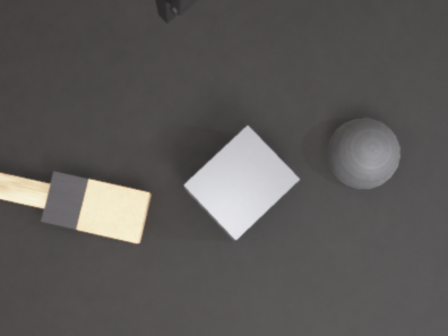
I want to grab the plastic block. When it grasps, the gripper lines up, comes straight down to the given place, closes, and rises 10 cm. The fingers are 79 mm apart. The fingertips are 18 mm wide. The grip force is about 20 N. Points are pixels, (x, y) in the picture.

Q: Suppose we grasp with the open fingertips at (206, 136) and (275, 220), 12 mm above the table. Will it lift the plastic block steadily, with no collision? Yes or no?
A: Yes
